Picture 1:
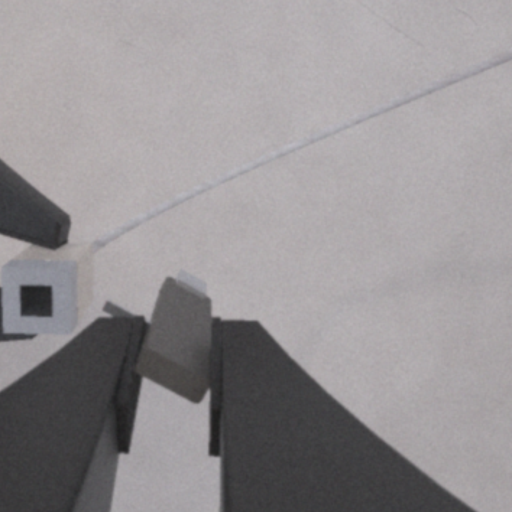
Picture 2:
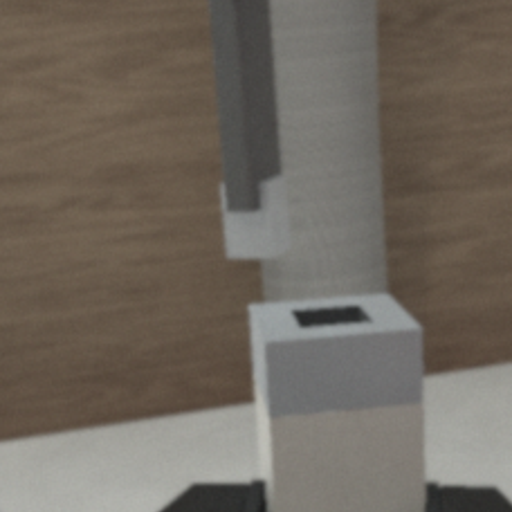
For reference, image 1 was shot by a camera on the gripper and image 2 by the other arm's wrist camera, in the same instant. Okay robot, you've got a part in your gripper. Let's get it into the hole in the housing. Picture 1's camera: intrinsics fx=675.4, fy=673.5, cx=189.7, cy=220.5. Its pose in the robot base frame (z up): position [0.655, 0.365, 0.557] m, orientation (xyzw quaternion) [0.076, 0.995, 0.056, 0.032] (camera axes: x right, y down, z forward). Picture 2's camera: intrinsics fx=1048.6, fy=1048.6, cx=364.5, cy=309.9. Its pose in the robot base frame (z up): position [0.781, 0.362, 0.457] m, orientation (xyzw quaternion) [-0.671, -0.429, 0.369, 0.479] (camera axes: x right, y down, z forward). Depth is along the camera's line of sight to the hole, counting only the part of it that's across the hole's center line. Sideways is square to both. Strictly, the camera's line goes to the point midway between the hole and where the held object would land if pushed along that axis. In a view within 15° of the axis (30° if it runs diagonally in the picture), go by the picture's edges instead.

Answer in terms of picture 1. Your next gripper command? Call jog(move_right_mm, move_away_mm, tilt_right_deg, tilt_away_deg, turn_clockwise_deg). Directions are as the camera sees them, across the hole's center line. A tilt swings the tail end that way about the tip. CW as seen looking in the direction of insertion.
jog(-23.6, 17.0, 0, 1, -28)
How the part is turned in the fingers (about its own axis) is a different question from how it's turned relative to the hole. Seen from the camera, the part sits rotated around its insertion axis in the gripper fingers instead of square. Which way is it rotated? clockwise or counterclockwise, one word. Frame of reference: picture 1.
clockwise
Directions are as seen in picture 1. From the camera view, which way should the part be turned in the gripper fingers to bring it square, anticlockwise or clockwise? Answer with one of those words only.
anticlockwise
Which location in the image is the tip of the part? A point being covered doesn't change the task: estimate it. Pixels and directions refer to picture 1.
[186, 288]
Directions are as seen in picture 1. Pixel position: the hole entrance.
[36, 301]
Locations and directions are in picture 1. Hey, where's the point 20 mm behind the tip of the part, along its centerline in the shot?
[181, 319]
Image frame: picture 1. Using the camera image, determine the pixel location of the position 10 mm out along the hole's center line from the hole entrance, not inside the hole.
[21, 317]
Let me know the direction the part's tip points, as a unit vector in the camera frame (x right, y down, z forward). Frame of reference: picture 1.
[0.04, -0.15, 0.99]
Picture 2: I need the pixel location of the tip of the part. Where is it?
[259, 253]
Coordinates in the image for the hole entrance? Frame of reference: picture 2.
[330, 316]
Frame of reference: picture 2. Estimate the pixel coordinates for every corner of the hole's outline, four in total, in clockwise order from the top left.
[290, 310], [359, 304], [373, 321], [300, 328]
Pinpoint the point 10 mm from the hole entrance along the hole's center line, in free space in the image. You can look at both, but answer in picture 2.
[325, 203]
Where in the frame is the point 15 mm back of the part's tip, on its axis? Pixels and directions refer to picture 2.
[249, 119]
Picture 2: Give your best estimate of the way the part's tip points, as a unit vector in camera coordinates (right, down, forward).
[0.05, 0.97, 0.24]
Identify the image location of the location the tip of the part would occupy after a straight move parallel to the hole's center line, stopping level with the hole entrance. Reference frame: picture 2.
[259, 257]
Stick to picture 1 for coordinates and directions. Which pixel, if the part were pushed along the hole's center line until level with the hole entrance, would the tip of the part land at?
[187, 287]
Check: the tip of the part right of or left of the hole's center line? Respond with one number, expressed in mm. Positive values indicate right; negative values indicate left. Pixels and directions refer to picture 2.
-6.7
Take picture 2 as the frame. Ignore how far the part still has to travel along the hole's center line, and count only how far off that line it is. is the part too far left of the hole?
yes
